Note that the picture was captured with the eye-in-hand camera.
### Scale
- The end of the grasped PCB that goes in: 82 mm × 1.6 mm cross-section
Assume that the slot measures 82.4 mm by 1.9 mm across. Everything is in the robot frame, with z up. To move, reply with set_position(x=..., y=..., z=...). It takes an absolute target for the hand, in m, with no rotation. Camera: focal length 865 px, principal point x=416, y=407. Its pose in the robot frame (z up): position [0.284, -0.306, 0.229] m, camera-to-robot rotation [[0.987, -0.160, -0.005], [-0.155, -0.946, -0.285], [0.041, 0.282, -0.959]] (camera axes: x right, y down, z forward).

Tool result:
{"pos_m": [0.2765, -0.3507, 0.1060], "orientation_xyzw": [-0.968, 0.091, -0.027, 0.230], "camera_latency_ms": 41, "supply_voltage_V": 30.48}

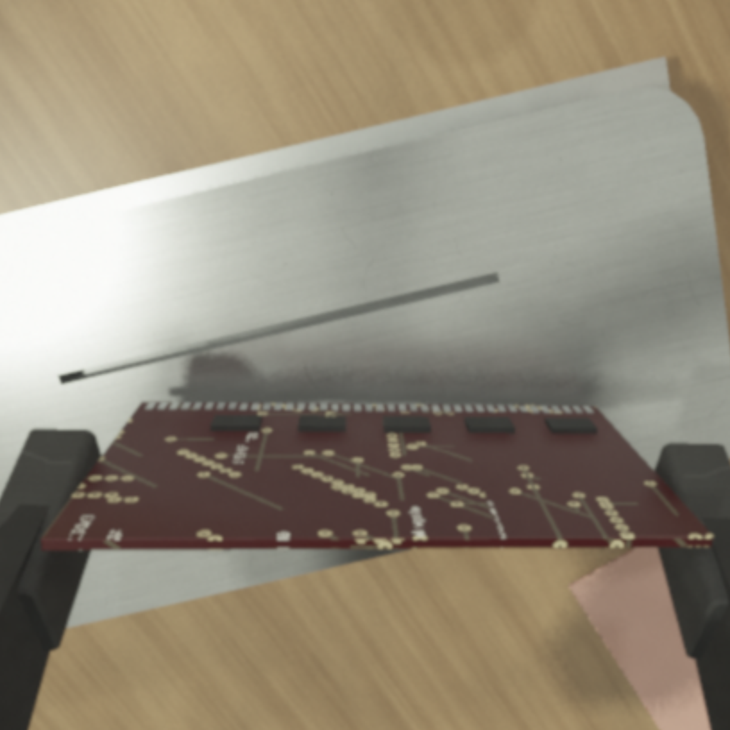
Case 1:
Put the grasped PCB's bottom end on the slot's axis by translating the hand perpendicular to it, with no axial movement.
set_position(x=0.2615, y=-0.3345, z=0.1060)
